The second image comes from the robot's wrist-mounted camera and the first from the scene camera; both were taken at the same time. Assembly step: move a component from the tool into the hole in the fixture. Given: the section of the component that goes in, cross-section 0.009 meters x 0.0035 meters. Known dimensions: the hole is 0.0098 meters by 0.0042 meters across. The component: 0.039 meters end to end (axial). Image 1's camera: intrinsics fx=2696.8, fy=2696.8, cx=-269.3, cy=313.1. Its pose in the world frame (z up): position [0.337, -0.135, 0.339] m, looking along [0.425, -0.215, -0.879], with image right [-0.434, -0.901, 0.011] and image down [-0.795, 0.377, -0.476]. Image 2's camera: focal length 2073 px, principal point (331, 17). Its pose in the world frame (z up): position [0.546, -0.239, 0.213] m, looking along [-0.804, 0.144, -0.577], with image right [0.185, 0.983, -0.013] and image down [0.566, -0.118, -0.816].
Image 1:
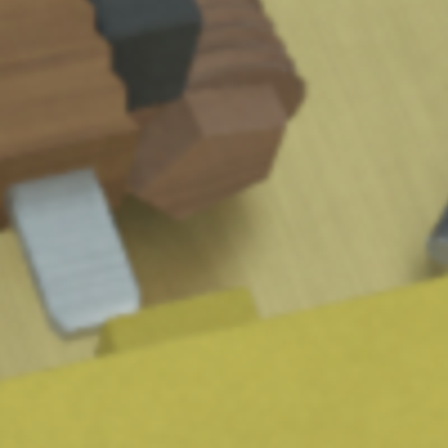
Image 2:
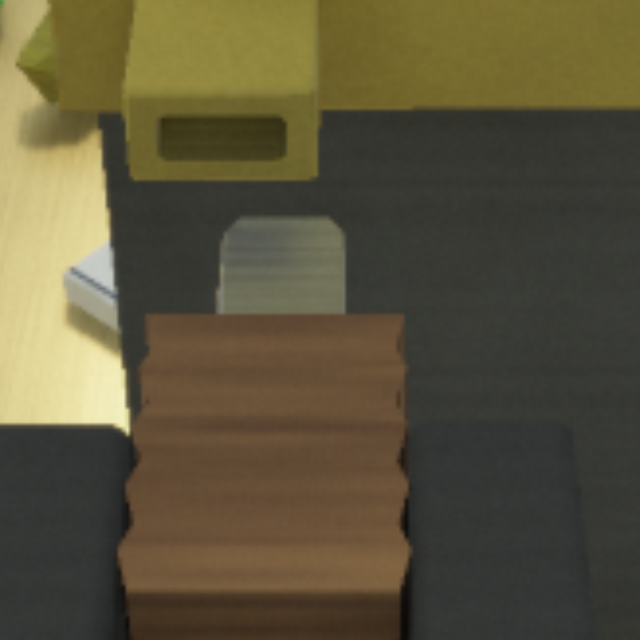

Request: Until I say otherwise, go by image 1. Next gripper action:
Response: Move the component 6.2 mm right and 4.3 mm to the near side. Then guide it straight in.

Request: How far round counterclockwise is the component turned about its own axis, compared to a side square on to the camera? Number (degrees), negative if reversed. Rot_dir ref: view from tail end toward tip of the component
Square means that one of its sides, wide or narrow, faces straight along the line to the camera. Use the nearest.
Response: 16
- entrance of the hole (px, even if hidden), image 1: (168, 321)
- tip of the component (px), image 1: (100, 329)
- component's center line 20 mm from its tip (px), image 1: (37, 157)
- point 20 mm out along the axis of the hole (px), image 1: (100, 145)
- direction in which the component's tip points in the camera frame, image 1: [0.25, 0.85, -0.46]
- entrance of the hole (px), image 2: (221, 138)
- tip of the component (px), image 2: (285, 231)
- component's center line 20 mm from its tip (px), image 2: (276, 430)
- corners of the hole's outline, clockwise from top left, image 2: (154, 116), (286, 115), (287, 159), (157, 160)
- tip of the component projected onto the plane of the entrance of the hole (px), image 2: (286, 199)
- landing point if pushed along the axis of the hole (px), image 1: (112, 362)
